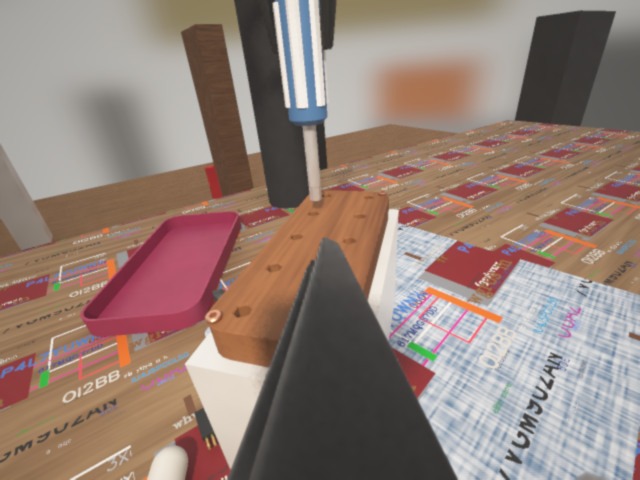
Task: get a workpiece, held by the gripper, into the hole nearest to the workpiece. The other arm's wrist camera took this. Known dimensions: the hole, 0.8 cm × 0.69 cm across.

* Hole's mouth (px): (313, 213)
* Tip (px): (316, 199)
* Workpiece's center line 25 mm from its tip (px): (312, 162)
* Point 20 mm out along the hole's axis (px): (310, 185)
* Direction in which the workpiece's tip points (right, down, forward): [0.07, 0.87, 0.50]
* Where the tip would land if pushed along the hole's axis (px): (317, 213)
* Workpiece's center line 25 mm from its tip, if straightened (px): (312, 162)

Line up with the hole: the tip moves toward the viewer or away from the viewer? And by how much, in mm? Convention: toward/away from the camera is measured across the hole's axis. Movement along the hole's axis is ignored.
2 mm away

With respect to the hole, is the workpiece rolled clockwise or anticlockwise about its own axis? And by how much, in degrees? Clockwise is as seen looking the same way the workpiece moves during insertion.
Unclear from this view: somewhere between 28.0 degrees clockwise and 13.0 degrees anticlockwise. A closer look or another angle would help.

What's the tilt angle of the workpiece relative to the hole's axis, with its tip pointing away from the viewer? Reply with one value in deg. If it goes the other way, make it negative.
0.0

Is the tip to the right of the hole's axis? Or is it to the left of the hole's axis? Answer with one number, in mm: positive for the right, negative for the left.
3

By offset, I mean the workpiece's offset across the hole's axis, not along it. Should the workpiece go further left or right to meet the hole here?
left
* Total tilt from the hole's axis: 0.0 degrees
